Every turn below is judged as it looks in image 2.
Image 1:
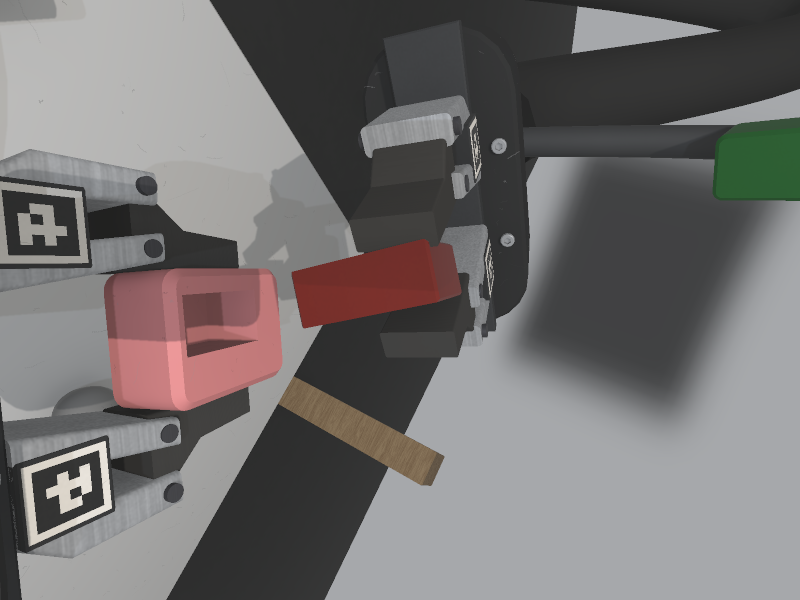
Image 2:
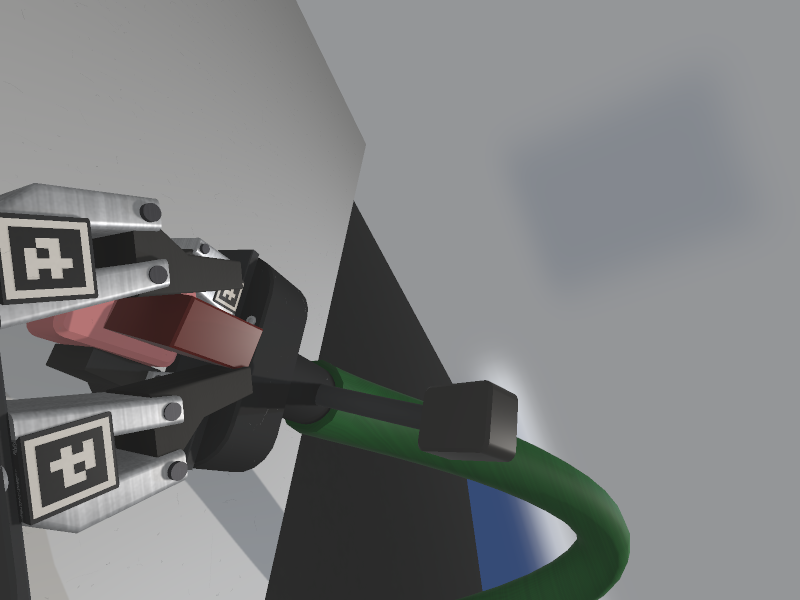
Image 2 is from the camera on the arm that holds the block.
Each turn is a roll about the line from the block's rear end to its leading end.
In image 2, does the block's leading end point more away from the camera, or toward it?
Away

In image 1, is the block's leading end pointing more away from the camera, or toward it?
Away

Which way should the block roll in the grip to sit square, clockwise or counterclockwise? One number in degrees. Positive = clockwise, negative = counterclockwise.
-28
